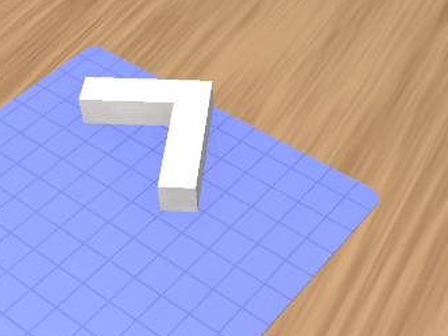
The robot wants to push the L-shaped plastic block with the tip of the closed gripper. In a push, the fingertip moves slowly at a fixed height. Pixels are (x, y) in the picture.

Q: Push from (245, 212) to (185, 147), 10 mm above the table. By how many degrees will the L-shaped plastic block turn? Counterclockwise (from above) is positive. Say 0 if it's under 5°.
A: -20
